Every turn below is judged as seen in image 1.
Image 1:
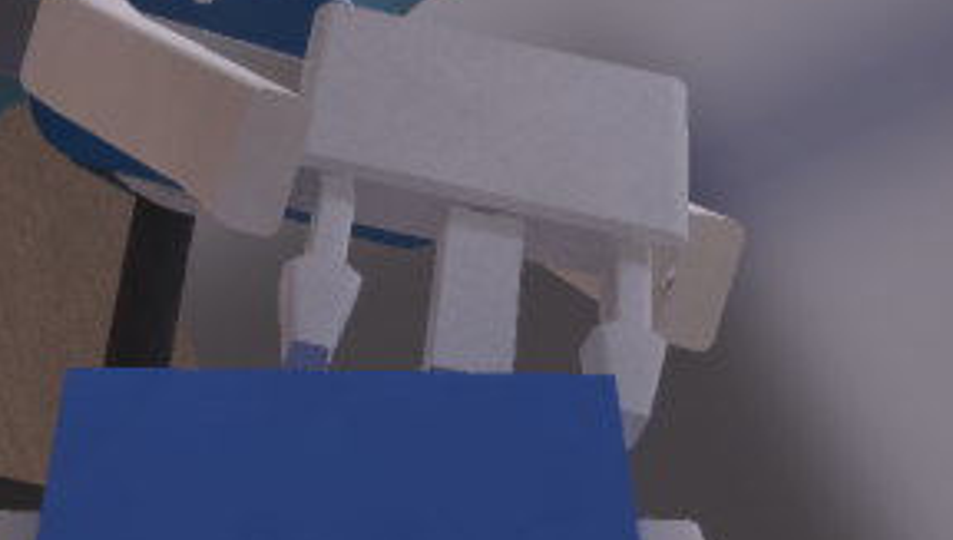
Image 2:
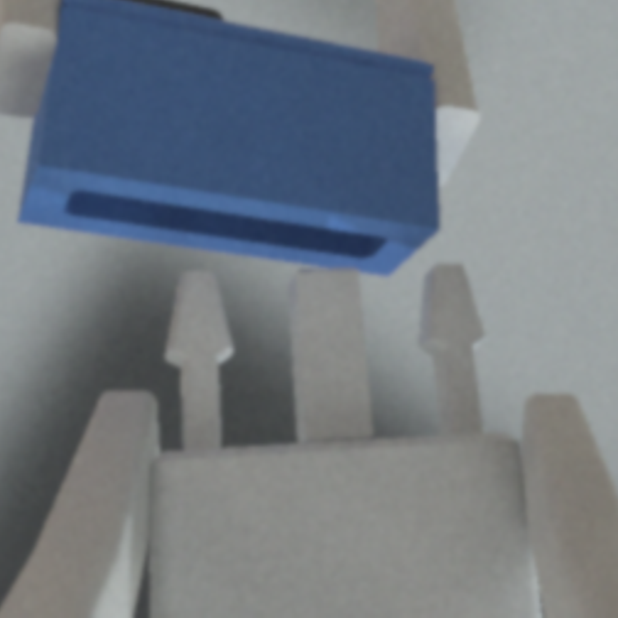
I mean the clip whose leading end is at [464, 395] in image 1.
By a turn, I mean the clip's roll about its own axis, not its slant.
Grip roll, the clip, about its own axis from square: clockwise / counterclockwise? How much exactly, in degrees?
11 degrees counterclockwise
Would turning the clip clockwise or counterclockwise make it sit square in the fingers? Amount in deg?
11 degrees clockwise
